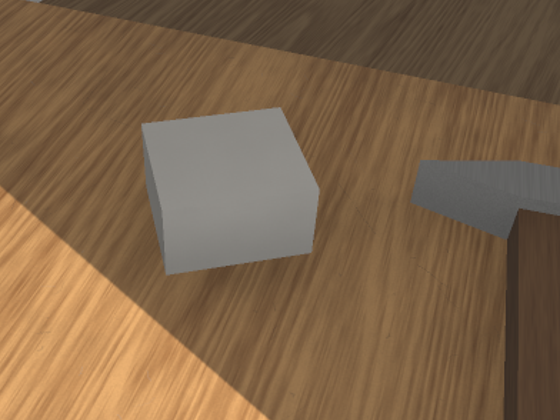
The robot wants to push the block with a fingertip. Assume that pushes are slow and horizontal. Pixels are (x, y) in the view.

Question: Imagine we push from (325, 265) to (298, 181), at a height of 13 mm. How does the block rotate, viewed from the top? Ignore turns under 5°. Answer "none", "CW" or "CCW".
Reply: CCW
